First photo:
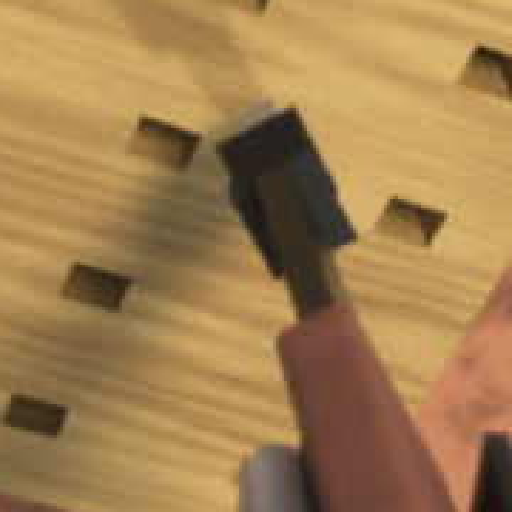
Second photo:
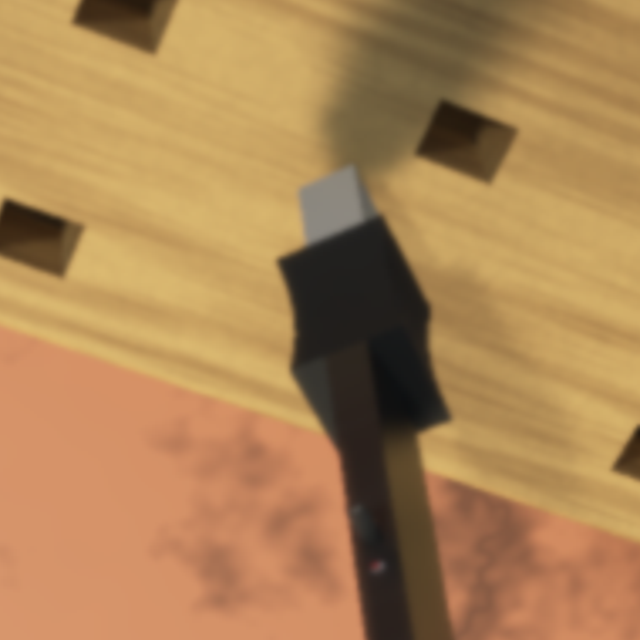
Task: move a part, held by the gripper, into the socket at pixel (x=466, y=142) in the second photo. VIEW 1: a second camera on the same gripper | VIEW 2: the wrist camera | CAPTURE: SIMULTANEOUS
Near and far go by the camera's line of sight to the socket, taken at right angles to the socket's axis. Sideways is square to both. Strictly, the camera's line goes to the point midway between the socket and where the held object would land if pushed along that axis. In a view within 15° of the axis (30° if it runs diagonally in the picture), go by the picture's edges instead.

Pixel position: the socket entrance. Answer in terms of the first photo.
(163, 144)

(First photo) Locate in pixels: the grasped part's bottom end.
(265, 135)

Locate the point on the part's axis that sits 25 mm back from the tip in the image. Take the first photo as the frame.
(303, 245)

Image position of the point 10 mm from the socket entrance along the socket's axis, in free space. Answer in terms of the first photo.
(169, 206)

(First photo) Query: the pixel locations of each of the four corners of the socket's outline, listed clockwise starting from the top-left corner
(141, 114), (203, 134), (184, 172), (123, 153)

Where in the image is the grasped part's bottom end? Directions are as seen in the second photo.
(341, 206)

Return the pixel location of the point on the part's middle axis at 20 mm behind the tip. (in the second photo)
(373, 406)

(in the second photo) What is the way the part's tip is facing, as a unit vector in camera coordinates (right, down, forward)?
[-0.05, -0.76, 0.65]

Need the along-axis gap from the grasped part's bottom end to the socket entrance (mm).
3.5

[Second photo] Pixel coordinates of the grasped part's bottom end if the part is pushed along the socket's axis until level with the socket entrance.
(335, 184)

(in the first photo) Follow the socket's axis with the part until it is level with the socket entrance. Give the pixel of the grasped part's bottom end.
(261, 114)

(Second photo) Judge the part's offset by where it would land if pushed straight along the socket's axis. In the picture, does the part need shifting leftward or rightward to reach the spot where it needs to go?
It needs shifting rightward.

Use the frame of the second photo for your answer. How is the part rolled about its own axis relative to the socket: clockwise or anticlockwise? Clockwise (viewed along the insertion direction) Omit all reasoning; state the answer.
Clockwise

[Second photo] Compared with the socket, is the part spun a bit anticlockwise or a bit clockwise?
clockwise

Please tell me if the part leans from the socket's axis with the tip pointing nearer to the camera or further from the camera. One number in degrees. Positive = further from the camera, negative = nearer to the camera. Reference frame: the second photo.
-11

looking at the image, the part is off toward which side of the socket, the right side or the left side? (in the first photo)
the right side

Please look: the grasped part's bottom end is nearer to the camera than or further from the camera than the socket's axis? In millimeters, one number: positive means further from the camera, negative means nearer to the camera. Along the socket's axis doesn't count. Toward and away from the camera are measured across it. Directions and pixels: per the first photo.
-1.6

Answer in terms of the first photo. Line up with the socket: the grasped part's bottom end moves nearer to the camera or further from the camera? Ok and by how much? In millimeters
1.6 mm further
